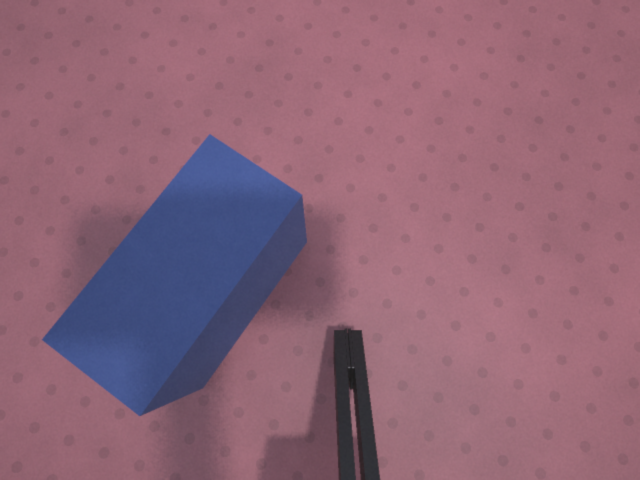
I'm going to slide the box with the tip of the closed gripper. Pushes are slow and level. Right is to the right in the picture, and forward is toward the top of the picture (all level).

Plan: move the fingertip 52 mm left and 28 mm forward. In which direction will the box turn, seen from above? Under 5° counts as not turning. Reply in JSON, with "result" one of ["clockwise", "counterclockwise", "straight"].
{"result": "counterclockwise"}
